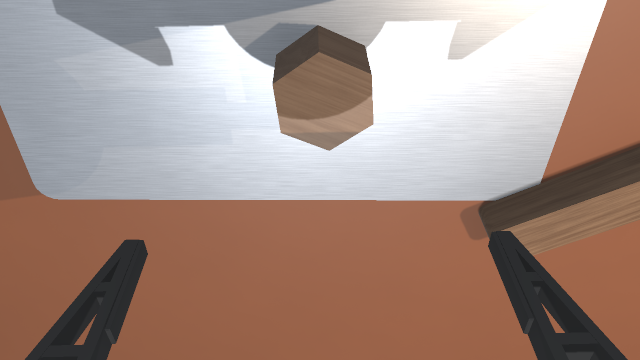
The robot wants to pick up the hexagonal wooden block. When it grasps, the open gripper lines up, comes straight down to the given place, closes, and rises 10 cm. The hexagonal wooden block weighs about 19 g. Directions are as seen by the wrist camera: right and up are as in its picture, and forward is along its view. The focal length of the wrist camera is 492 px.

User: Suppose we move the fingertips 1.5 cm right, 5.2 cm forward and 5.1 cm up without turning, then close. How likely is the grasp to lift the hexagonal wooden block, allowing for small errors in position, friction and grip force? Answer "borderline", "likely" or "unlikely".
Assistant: likely

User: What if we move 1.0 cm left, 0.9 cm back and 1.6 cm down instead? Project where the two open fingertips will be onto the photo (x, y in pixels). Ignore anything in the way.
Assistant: [98, 306] and [463, 297]

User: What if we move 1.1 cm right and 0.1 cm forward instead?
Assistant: [184, 245] and [524, 237]

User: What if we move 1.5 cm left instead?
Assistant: [96, 246] and [439, 238]

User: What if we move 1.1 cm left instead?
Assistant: [110, 246] and [454, 238]

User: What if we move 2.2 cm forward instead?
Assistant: [168, 237] and [467, 230]

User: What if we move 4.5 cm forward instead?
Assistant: [186, 231] and [450, 225]
